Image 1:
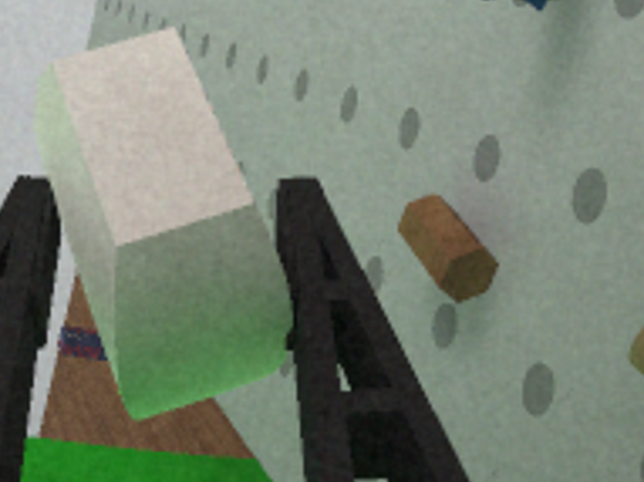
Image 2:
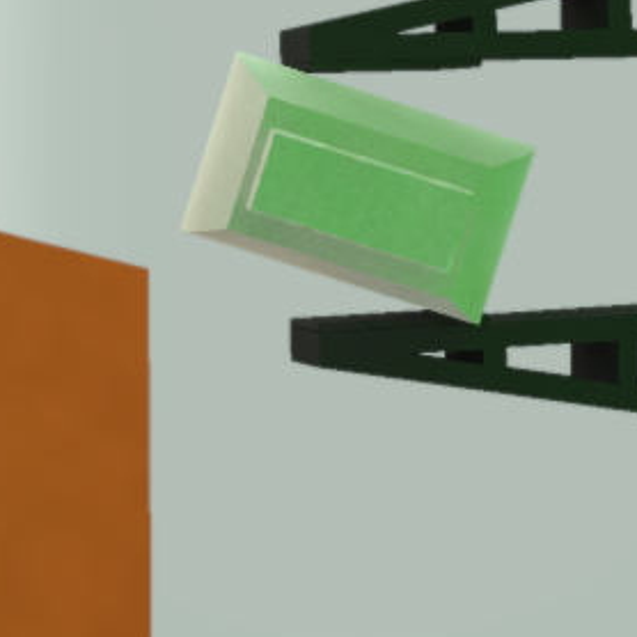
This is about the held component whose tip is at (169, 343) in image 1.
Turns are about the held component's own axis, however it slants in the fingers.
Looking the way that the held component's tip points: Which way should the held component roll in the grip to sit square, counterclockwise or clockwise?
clockwise
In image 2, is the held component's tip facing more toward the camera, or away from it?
toward
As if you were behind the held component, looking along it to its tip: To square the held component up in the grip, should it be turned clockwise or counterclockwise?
clockwise
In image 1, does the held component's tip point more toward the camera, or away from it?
away
